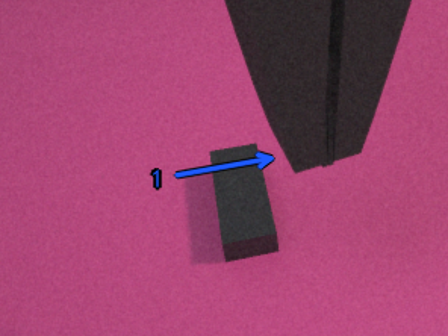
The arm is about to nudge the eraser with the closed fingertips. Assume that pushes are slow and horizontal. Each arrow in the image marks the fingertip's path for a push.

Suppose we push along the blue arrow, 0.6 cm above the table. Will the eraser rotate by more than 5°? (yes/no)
yes
